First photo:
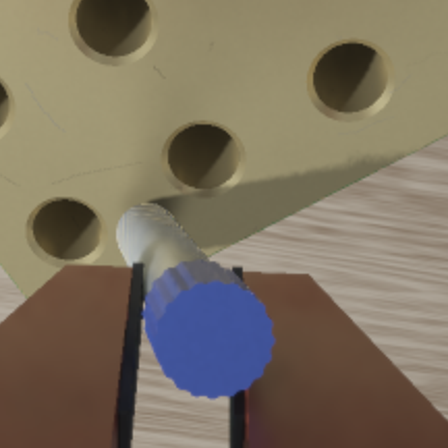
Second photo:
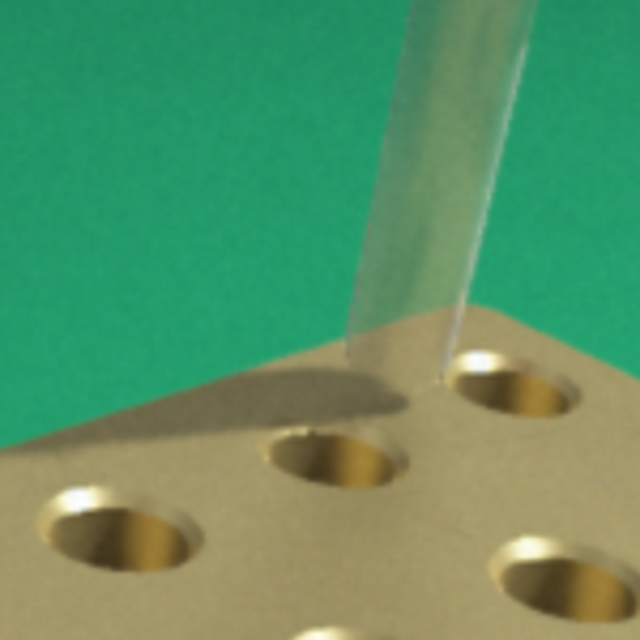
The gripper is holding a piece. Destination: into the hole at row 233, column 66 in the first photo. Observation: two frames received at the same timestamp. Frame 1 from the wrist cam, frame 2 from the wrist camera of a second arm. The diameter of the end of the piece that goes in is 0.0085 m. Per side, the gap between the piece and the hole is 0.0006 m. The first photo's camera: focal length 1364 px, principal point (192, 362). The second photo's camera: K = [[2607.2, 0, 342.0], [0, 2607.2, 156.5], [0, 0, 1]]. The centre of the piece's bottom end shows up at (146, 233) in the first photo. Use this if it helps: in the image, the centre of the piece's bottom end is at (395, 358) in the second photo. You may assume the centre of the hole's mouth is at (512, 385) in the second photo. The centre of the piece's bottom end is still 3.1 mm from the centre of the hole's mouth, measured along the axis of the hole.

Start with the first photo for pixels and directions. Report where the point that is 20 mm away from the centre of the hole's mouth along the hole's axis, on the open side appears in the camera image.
(51, 310)
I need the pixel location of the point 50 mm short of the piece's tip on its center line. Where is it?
(187, 298)
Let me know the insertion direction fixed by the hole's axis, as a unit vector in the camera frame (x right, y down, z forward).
[0.02, -0.57, 0.82]
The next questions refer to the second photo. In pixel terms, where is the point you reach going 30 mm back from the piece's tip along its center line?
(457, 75)
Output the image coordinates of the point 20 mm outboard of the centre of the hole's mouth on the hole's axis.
(559, 157)
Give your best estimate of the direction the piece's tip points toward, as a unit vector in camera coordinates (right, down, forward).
[-0.13, 0.72, 0.68]
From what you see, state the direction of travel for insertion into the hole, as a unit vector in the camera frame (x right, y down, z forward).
[-0.16, 0.93, 0.34]
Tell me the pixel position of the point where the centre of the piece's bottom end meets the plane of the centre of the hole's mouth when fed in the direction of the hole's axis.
(389, 394)
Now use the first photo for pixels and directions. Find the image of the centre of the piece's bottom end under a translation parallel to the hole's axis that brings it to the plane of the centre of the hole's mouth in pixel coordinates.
(147, 222)
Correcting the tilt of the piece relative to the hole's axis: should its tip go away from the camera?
No
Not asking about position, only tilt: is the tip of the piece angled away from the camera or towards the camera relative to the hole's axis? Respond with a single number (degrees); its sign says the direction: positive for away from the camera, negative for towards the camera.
22.7
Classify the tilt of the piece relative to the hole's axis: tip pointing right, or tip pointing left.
Left
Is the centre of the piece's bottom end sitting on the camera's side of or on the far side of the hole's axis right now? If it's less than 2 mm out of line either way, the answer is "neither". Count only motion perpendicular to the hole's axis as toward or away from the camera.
Camera's side
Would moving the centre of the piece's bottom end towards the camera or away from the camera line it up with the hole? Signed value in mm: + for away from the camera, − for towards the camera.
4
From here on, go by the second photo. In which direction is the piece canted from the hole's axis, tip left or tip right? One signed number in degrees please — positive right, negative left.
-1.8
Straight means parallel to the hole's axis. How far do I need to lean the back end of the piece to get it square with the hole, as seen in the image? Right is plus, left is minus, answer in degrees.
-1.8°
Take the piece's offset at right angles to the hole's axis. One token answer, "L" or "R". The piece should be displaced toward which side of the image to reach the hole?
R
